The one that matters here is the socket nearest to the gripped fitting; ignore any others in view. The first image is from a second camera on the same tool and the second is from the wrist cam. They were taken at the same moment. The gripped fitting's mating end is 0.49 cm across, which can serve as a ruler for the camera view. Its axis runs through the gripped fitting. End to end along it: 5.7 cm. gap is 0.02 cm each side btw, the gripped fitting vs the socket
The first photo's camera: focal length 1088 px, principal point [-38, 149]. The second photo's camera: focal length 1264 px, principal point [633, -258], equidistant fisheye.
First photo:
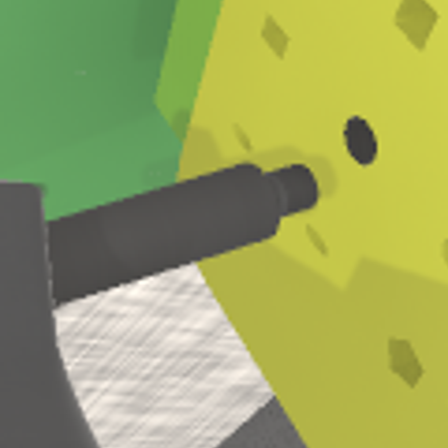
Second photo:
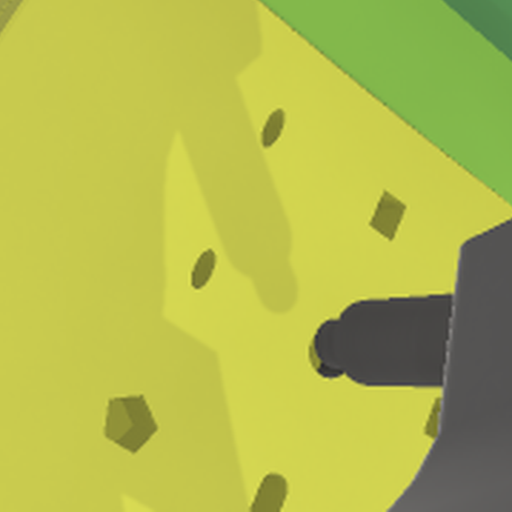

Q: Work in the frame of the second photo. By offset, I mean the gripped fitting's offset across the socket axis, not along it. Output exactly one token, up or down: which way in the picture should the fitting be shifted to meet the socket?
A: down
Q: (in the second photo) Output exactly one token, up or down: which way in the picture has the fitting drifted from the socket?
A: up
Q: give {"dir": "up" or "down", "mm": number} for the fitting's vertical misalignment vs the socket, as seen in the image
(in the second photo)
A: {"dir": "up", "mm": 1.0}
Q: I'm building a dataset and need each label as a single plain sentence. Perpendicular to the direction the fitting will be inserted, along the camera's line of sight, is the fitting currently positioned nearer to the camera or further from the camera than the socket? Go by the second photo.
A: It is positioned nearer to the camera.
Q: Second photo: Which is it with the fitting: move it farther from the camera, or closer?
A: Move it farther from the camera, 3.8 mm.
